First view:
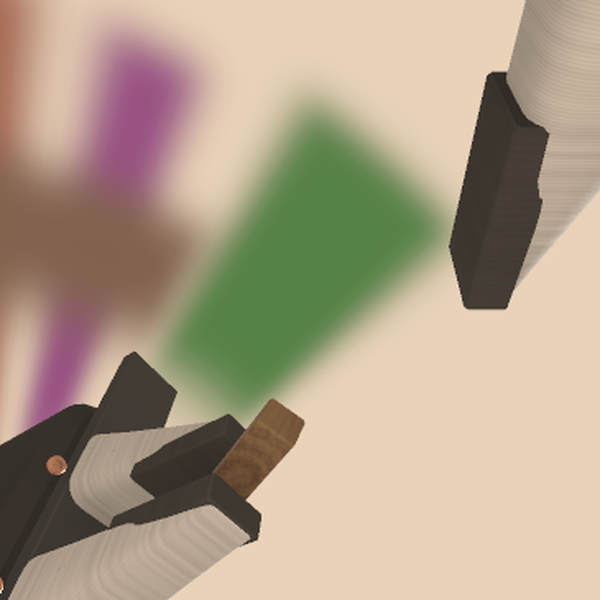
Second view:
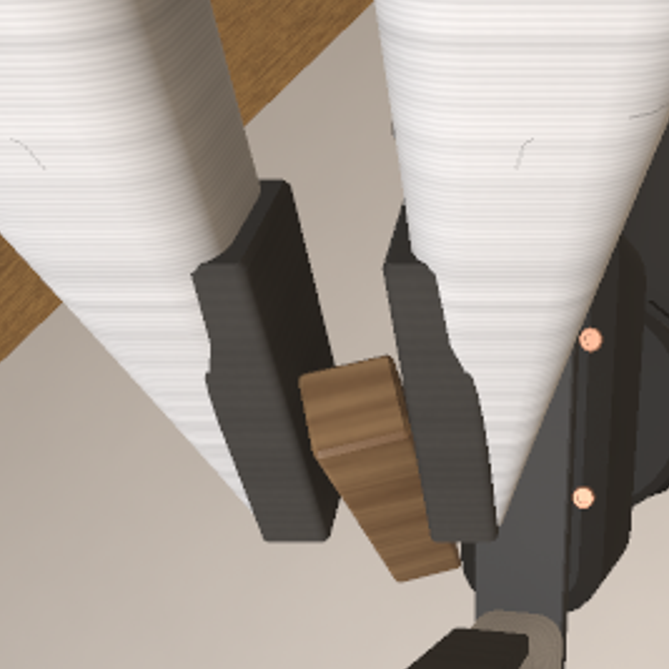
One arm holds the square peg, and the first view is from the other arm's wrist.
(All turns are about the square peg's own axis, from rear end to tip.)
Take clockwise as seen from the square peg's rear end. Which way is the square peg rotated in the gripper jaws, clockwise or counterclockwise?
Counterclockwise
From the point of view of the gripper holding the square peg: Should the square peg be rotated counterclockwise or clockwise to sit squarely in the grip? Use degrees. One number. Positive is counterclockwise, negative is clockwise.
-15.0
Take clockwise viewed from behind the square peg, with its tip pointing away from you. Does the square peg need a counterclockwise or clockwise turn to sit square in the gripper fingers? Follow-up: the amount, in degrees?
Clockwise, 15.0°
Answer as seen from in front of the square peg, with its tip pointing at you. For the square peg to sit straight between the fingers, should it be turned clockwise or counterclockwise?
Counterclockwise
